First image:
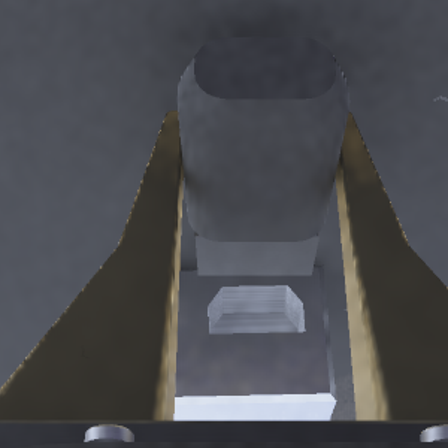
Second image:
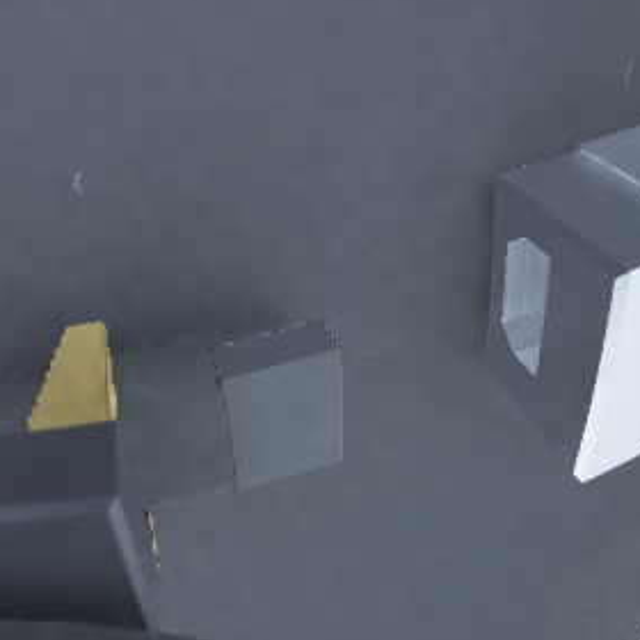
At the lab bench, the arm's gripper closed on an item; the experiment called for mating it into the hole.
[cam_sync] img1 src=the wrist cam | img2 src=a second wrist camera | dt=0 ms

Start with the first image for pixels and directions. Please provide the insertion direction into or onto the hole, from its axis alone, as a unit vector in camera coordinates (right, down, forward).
[0.00, 0.55, 0.84]
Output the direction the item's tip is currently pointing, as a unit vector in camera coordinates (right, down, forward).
[0.00, 0.55, 0.84]
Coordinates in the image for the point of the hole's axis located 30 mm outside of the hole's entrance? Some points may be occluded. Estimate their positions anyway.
[260, 250]
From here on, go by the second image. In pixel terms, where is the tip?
[329, 383]
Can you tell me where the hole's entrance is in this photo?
[523, 302]
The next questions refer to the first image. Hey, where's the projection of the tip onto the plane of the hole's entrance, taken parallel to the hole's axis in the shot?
[250, 318]
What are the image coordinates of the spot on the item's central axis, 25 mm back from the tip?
[258, 182]
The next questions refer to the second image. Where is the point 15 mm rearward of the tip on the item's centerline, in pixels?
[229, 410]
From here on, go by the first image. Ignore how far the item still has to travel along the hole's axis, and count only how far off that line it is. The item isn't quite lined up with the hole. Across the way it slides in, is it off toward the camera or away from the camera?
toward
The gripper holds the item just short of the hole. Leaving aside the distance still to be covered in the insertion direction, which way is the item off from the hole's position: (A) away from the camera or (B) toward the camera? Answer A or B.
B
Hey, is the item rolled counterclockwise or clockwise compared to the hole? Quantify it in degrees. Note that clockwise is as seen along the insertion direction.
1° clockwise
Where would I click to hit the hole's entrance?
[256, 309]
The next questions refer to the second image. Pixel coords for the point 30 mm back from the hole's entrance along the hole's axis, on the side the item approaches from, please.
[353, 358]
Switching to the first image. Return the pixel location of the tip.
[254, 249]
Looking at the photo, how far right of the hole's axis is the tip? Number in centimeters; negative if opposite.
-0.12
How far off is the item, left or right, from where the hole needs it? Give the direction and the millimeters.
1.2 mm left
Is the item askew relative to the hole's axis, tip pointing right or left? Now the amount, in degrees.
0°
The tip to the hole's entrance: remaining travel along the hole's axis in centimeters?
3.47 cm
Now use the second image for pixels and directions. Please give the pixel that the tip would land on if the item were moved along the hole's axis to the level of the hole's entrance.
[530, 316]
